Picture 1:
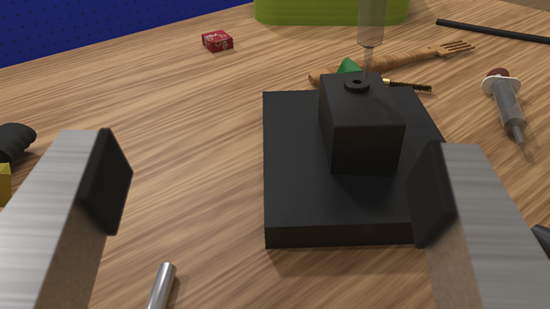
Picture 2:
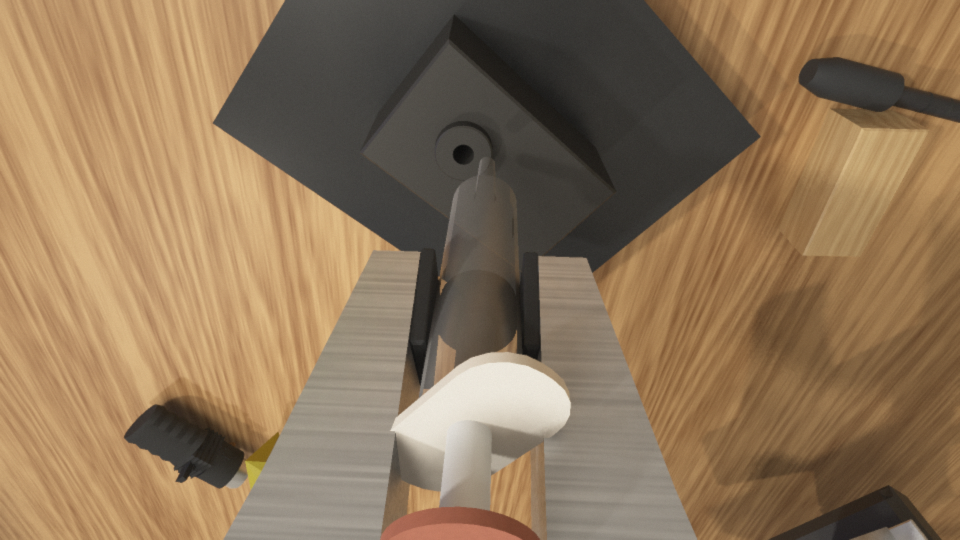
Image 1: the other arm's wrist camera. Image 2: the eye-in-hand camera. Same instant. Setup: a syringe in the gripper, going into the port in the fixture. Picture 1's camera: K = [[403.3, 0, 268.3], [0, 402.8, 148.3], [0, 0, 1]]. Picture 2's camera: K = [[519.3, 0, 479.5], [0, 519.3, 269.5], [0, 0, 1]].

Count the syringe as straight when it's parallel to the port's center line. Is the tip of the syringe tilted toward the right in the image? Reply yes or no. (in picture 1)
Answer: yes

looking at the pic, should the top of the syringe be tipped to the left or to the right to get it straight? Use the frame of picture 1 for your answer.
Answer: right

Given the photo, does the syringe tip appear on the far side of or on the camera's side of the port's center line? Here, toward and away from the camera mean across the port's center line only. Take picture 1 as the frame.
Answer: camera's side

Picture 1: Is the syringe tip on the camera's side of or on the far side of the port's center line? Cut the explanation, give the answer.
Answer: camera's side

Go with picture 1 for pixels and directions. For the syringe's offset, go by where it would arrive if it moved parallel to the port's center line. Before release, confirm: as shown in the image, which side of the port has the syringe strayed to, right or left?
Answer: Right

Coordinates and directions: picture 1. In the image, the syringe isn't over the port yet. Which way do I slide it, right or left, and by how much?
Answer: Left, 4.7 mm

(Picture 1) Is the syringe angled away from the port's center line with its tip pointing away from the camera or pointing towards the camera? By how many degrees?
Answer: towards, 1°
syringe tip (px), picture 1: [366, 77]
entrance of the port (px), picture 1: [357, 81]
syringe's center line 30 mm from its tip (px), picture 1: [371, 22]
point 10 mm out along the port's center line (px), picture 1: [359, 65]
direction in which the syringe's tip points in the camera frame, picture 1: [0.06, 0.81, 0.58]
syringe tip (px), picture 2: [487, 164]
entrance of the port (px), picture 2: [463, 154]
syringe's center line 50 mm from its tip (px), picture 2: [478, 294]
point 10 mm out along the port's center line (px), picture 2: [462, 172]
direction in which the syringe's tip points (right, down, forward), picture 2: [0.04, -0.58, 0.81]
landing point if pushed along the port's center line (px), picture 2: [486, 155]
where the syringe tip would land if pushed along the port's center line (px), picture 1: [365, 85]
